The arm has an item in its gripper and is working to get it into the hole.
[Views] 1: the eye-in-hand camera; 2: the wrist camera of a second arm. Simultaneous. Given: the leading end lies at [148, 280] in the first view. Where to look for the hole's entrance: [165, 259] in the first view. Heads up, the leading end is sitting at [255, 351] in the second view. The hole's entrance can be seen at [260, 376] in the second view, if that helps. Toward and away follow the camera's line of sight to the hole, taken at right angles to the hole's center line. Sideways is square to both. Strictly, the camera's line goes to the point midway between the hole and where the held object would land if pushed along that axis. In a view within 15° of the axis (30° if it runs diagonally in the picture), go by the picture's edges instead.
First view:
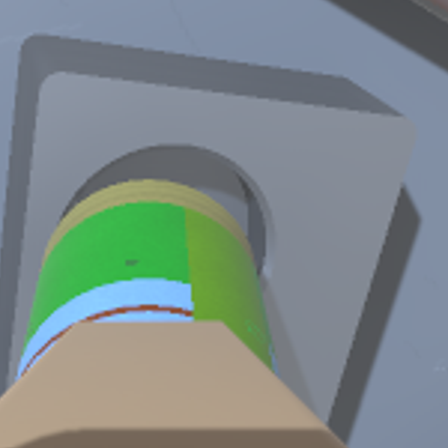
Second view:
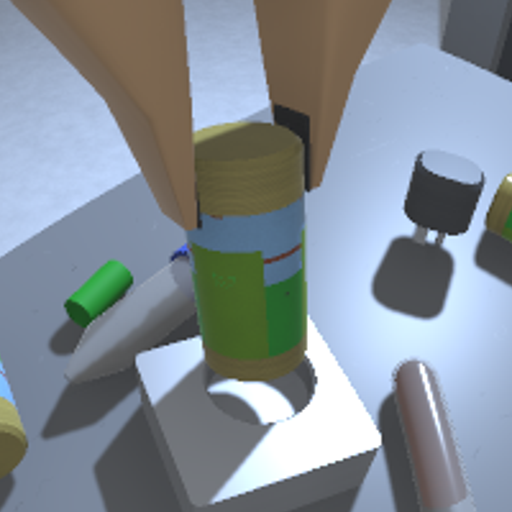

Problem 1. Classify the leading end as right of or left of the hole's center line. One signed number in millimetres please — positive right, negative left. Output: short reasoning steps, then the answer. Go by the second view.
Leading end at [255, 351], hole at [260, 376]
Gap along the axis ≈ 8.7 mm
Pushed straight in, it lands at [253, 366]
Its miss has a component of 7.5 px left
Scale that way ≈ 2.73 px/mm
Offset = 7.5 / 2.73 = 2.7 mm
Final answer: -2.7
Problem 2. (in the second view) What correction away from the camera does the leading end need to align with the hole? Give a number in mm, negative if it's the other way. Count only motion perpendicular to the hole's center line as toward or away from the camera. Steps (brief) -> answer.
The second view: leading end at [255, 351], hole at [260, 376]
The first view: leading end at [148, 280], hole at [165, 259]
Let g be the gap along the axis, d the offset away from the second view's camera, and s the offset to the right in the second view
s ≈ -2.8 mm
In the second view it looks 8.6 mm out along the axis: 0.61 g + 0.79 d + 0.01 s = 8.6
In the first view it looks 1.5 mm out along the axis: 0.45 g - 0.81 d - 0.36 s = 1.5
Solving: g = 8.7 mm, d = 4.2 mm
Final answer: -4.2
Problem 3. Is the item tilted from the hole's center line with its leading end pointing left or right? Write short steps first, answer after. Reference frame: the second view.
Leading end at [255, 351]
50 mm back along its center line: [245, 228]
If it were straight, that would be at [265, 244]
The difference has a component of 21.9 px left
At about 3.32 px/mm, that's 21.9 / 3.32 = 6.6 mm
Its back end leans asin(6.6 / 50) = 8° that way, so its leading end points right
Final answer: Right
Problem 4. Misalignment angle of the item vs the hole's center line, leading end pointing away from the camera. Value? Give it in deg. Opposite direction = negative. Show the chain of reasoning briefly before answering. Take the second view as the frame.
Leading end at [255, 351]
50 mm back along its center line: [245, 228]
If it were straight, that would be at [265, 244]
The difference has a component of 17.2 px away from the camera
At about 2.06 px/mm, that's 17.2 / 2.06 = 8.3 mm
Its back end leans asin(8.3 / 50) = 10° that way, so its leading end points towards the camera
Final answer: -10
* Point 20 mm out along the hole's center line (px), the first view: [192, 308]
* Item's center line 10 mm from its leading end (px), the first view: [148, 306]
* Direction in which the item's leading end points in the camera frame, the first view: [0.00, -0.56, 0.83]
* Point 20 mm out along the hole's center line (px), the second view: [264, 340]
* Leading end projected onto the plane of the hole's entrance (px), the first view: [138, 260]
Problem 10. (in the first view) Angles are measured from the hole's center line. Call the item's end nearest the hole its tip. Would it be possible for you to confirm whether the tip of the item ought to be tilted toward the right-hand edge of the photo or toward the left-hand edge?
It ought to be tilted toward the left-hand edge.
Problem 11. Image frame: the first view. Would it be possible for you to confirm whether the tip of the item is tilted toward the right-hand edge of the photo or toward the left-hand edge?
It is tilted toward the right-hand edge.
